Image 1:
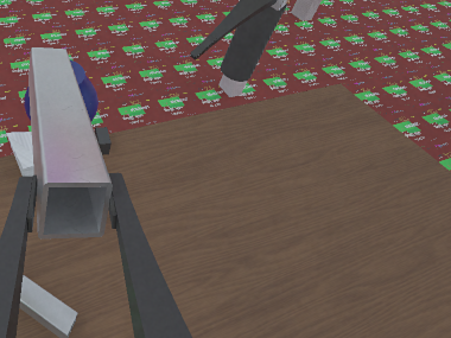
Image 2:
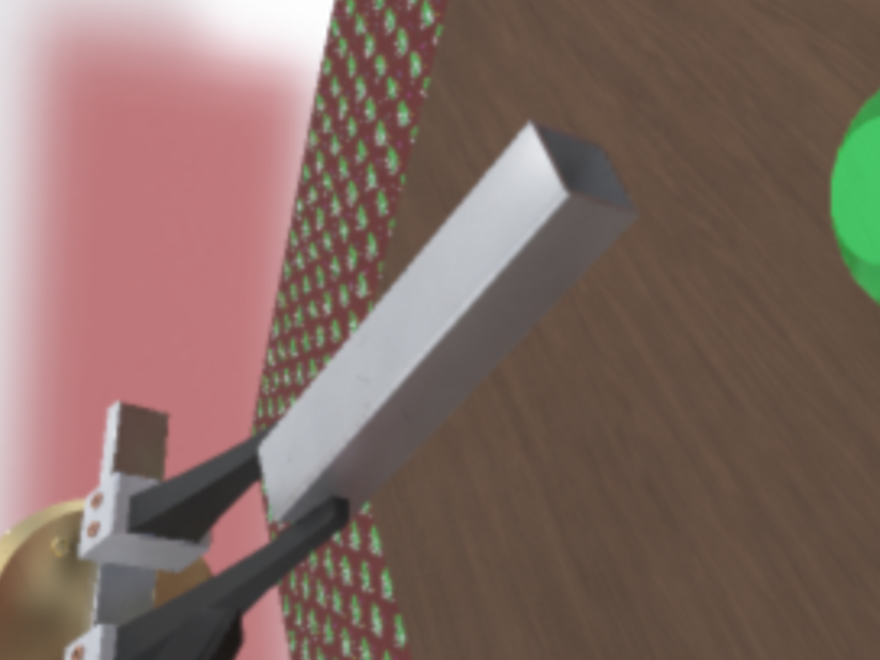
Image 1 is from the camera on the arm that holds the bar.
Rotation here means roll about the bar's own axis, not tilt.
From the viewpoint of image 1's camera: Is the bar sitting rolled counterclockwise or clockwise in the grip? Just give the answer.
Clockwise
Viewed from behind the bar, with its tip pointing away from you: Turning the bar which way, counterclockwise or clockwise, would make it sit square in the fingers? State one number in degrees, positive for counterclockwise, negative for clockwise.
8
